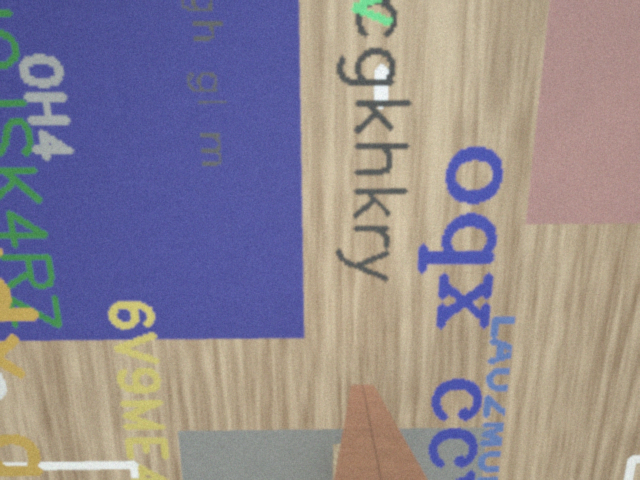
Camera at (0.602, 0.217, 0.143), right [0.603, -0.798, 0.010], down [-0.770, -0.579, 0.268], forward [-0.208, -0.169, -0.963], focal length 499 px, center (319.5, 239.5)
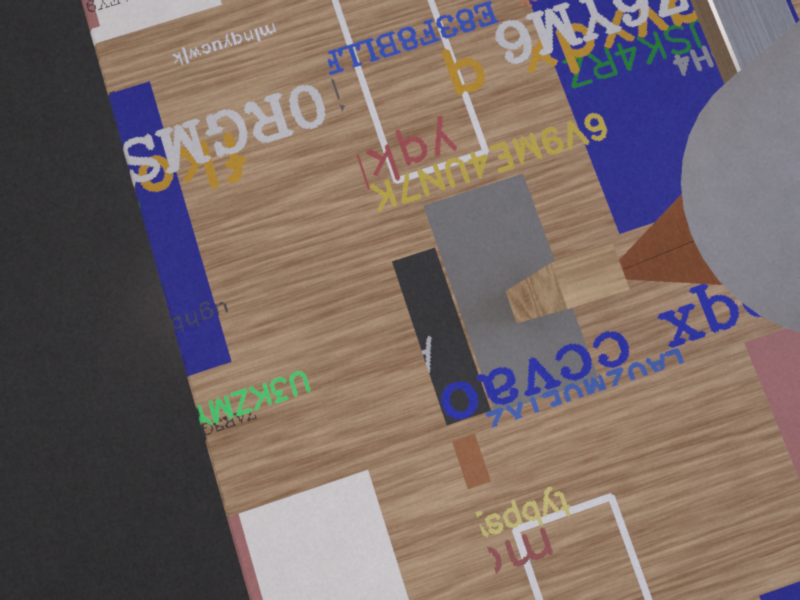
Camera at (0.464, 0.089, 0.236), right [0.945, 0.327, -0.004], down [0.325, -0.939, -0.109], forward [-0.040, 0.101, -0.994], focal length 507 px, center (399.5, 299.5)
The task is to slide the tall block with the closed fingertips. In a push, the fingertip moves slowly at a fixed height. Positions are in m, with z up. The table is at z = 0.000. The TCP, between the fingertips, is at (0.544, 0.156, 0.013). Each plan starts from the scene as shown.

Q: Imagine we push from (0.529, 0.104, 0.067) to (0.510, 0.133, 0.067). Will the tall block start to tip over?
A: Yes

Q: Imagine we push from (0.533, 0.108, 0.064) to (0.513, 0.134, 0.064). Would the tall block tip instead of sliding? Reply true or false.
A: true
